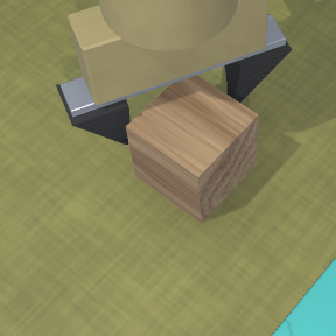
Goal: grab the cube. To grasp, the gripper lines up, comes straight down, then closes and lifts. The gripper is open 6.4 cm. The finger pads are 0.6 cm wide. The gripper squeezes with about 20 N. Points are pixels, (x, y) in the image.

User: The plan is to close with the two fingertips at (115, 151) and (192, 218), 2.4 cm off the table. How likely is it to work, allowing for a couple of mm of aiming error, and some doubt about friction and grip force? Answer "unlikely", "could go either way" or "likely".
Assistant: could go either way
